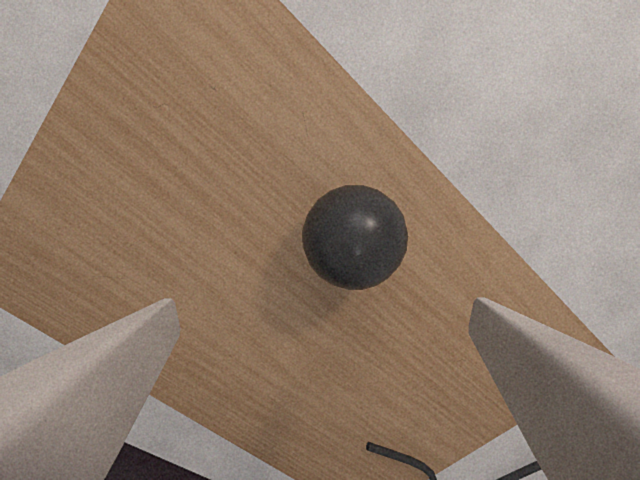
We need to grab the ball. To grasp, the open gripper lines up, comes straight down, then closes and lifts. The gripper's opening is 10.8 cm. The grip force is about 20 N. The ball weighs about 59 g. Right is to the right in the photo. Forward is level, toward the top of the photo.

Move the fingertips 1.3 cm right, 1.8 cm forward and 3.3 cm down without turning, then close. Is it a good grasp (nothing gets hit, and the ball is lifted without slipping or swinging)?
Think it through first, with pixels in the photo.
Open fingertips: (233, 239) and (475, 238)
Their height above the table: 5.9 cm
Way in: clear.
Between the pads: nothing. They close 0.2 cm short of it.
Answer: No
